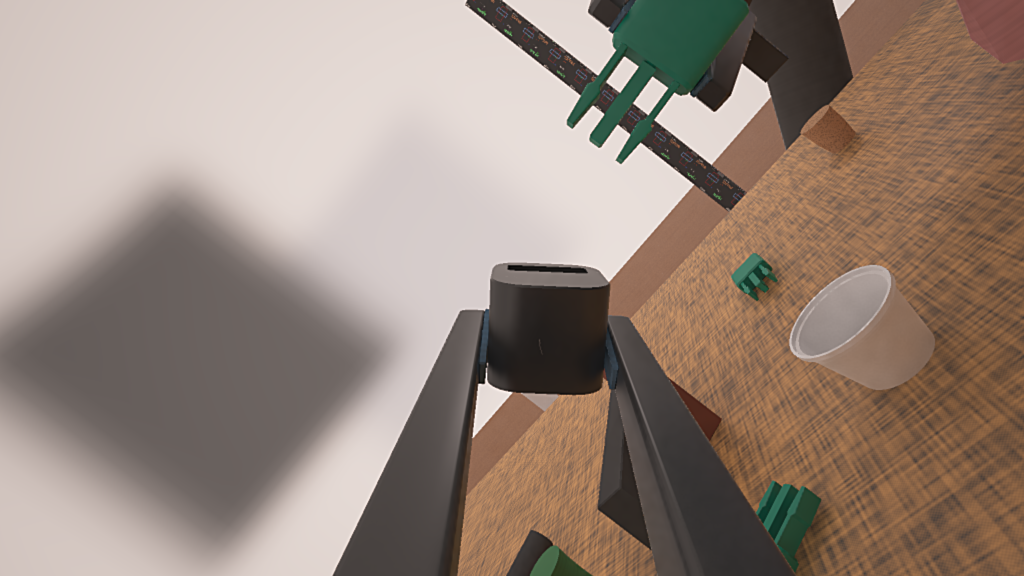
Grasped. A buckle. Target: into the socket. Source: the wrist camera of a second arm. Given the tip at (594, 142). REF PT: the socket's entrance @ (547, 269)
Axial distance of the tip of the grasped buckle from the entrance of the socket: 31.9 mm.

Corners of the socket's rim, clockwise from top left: (507, 264), (584, 267), (588, 273), (507, 270)
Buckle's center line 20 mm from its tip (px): (643, 74)
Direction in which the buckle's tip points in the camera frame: [-0.58, 0.80, 0.15]
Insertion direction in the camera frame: [-0.04, 0.98, 0.21]
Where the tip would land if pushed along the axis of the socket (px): (585, 267)
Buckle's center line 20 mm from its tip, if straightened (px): (600, 57)
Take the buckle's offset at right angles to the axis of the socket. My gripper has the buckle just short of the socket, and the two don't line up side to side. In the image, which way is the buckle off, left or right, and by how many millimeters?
Right, 9.9 mm
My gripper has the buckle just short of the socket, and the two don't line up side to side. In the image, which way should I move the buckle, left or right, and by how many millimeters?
Left, 9.9 mm
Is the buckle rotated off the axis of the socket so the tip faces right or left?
Left
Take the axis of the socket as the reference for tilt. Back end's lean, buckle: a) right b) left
a
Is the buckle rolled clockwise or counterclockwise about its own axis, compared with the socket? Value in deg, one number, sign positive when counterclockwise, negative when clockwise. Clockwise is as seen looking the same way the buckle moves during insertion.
-7
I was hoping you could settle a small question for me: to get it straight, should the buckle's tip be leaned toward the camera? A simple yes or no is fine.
No
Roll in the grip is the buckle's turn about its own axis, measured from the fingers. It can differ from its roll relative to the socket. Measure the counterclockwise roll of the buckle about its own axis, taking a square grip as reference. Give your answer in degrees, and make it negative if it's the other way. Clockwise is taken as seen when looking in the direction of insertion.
-7
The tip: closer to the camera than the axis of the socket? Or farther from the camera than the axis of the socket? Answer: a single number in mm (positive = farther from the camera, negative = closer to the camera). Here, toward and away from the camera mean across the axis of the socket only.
5.1
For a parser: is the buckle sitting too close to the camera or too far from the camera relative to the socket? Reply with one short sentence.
It is too far from the camera.
